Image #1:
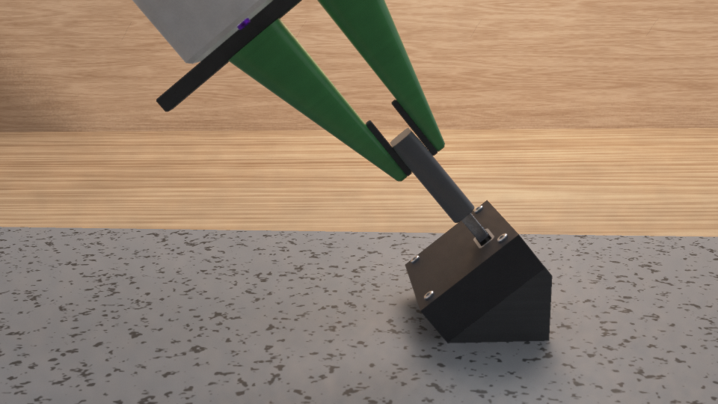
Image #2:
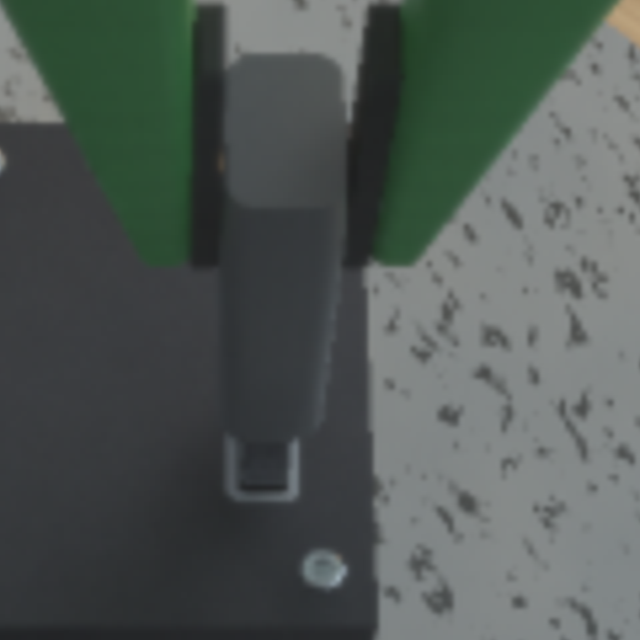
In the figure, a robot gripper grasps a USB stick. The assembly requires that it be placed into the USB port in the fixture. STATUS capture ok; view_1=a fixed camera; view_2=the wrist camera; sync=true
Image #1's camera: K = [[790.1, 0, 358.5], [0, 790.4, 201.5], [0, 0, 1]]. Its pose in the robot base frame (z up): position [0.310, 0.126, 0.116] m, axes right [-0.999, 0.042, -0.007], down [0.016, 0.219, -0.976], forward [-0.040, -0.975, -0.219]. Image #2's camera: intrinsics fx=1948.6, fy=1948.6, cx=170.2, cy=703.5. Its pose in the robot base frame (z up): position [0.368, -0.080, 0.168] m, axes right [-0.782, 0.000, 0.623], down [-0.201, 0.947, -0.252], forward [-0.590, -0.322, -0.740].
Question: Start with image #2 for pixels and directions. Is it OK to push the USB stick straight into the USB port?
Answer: Yes. It's lined up and straight, so push it straight in.
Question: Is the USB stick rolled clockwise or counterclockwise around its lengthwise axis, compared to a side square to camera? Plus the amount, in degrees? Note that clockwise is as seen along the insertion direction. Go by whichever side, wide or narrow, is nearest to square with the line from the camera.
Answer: 4° counterclockwise
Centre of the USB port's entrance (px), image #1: [483, 238]
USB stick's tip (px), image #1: [481, 235]
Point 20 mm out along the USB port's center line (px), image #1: [452, 199]
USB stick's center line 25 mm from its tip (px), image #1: [442, 187]
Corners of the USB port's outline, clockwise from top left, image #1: [475, 238], [485, 230], [492, 238], [481, 246]
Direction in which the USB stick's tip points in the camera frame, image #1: [0.64, 0.74, 0.20]
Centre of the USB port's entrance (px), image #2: [262, 435]
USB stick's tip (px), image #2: [264, 430]
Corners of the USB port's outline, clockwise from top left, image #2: [236, 380], [286, 380], [289, 492], [237, 492]
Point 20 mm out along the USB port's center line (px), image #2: [271, 336]
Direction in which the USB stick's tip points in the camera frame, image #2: [0.01, 0.32, 0.95]
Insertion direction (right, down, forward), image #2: [0.00, 0.32, 0.95]
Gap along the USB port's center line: 1.4 mm
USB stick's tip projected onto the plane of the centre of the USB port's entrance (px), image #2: [263, 437]
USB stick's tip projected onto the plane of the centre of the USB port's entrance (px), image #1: [484, 238]
